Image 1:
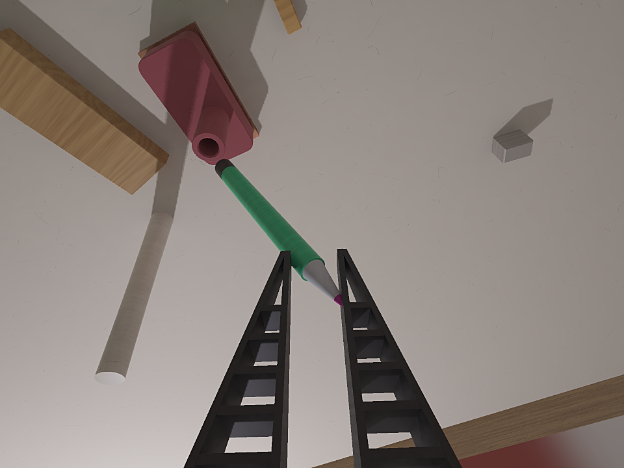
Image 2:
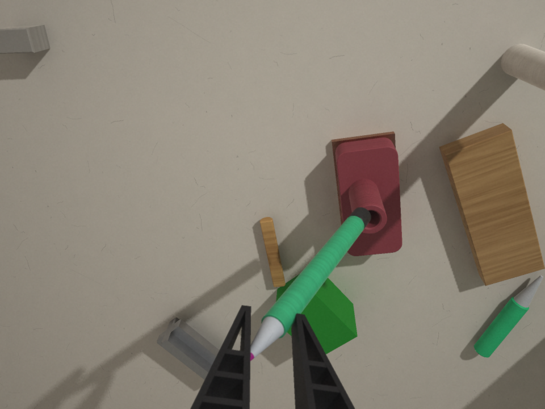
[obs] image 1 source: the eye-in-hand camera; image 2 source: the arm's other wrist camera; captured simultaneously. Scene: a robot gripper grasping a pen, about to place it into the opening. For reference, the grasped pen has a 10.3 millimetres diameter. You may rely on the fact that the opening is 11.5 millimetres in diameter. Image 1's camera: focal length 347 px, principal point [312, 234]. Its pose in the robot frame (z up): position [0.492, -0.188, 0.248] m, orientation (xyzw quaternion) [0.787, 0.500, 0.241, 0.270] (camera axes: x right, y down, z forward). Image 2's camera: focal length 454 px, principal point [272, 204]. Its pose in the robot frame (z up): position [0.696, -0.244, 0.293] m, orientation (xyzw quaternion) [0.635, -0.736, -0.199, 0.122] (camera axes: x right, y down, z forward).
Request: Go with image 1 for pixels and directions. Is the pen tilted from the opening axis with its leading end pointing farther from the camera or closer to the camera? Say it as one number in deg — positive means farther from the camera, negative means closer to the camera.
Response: 13.7
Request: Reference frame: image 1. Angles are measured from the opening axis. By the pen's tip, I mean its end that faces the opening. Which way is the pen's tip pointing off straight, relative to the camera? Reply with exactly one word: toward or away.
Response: away
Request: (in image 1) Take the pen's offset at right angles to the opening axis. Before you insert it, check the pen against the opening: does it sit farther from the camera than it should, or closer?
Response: Farther
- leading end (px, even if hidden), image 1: [223, 166]
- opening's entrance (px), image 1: [208, 147]
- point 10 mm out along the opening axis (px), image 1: [206, 156]
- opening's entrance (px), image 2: [370, 219]
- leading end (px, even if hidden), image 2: [362, 215]
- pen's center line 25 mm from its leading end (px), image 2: [346, 235]
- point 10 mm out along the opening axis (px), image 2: [372, 228]
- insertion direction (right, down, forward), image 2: [0.07, -0.45, 0.89]
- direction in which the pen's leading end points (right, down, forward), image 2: [0.48, -0.39, 0.78]
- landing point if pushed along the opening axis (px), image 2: [360, 206]
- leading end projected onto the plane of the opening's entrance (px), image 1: [224, 157]
